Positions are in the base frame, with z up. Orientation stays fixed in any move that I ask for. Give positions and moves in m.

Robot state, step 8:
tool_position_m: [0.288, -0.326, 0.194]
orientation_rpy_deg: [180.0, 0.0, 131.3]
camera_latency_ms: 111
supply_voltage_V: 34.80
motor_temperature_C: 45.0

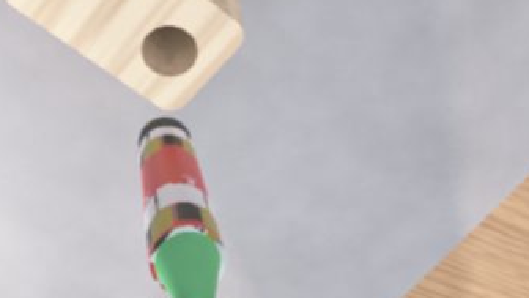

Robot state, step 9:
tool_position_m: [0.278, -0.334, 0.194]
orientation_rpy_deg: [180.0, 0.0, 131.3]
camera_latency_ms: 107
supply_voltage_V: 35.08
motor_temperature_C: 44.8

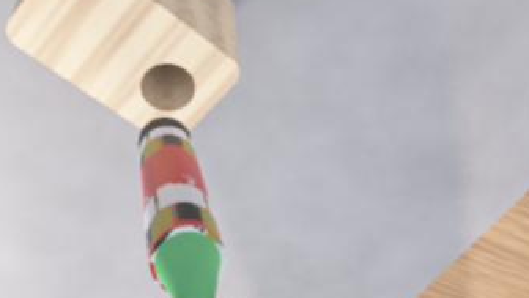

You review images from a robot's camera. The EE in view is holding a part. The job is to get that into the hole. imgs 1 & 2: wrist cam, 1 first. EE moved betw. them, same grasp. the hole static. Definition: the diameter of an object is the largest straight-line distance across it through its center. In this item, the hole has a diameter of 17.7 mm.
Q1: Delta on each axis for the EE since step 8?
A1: [-0.010, -0.008, 0.000]
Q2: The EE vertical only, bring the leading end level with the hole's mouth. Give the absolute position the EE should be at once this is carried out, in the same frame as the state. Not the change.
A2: [0.278, -0.334, 0.168]
